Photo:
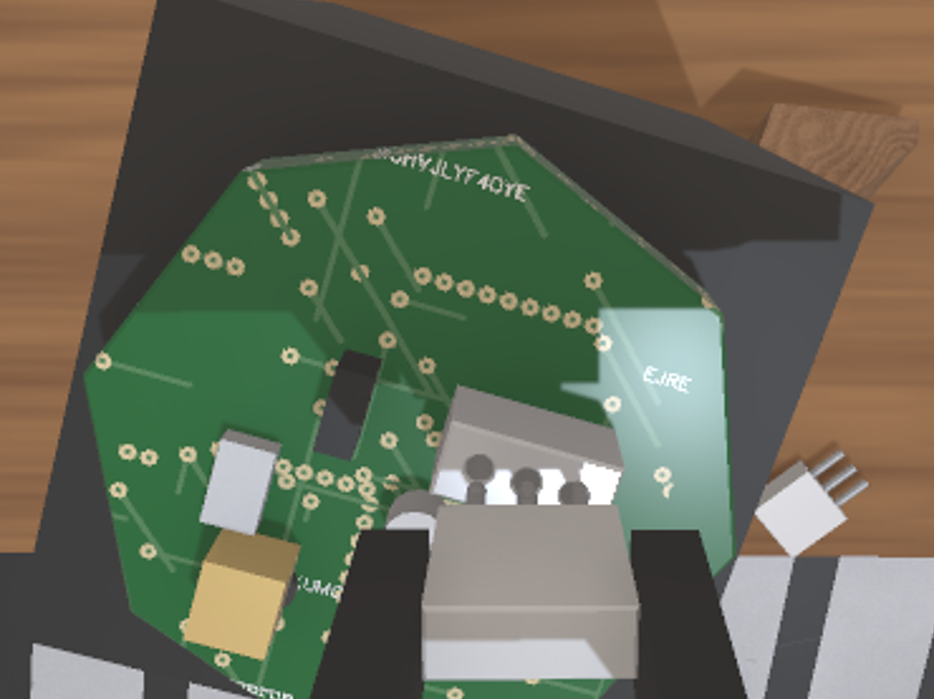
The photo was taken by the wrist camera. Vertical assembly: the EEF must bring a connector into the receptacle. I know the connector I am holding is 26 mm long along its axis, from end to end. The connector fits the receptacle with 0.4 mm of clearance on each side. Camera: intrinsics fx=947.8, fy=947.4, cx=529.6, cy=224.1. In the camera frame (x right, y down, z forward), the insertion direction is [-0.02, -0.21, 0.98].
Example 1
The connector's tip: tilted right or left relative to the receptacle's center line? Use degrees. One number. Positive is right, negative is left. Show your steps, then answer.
Tip at (526, 490)
20 mm back along its center line: (529, 601)
If it were straight, that would be at (529, 609)
The difference has a component of 0.2 px left
At about 12.4 px/mm, that's 0.2 / 12.4 = 0.0 mm
Its tail end leans asin(0.0 / 20) = 0° that way
Final answer: 0

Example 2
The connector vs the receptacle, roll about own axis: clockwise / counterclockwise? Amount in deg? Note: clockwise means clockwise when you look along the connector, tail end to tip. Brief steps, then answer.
Across its tip, its midline runs from (467, 490) to (585, 490)
Matched to the receptacle, that would run from (470, 474) to (583, 506)
So it's rolled about 17° counterclockwise
Final answer: counterclockwise, 17 deg

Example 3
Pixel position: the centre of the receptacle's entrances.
(526, 482)

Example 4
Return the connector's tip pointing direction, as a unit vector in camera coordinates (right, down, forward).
[-0.01, -0.17, 0.99]

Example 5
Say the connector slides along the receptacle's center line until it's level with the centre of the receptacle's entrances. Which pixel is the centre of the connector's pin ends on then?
(526, 483)
